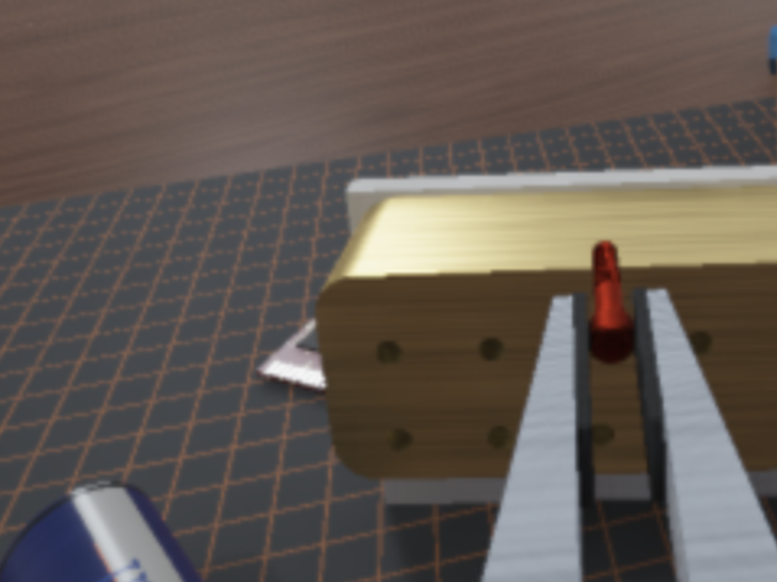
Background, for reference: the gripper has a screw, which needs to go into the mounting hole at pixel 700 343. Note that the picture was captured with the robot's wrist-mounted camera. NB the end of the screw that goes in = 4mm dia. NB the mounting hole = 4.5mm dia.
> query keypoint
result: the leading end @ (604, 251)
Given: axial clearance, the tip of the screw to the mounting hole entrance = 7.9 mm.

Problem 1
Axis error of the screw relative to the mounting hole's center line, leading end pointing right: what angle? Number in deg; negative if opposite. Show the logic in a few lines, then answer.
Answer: Leading end at (604, 251)
20 mm back along its center line: (611, 337)
If it were straight, that would be at (596, 337)
The difference has a component of 14.8 px right
At about 7.67 px/mm, that's 14.8 / 7.67 = 1.9 mm
Its back end leans asin(1.9 / 20) = 5° that way, so its leading end points left
=> -5
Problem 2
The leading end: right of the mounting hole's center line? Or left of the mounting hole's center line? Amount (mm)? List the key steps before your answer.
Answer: Leading end at (604, 251), mounting hole at (700, 343)
Gap along the axis ≈ 7.9 mm
Pushed straight in, it lands at (607, 223)
Its miss has a component of 93.2 px left
Scale that way ≈ 6.24 px/mm
Offset = 93.2 / 6.24 = 14.9 mm
=> left, 14.9 mm
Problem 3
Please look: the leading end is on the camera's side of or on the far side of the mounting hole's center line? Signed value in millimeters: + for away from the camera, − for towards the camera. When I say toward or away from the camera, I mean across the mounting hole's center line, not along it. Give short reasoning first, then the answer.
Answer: Leading end at (604, 251), mounting hole at (700, 343)
Gap along the axis ≈ 7.9 mm
Pushed straight in, it lands at (607, 223)
Its miss has a component of 119.5 px towards the camera
Scale that way ≈ 5.52 px/mm
Offset = 119.5 / 5.52 = 21.6 mm
=> -21.6
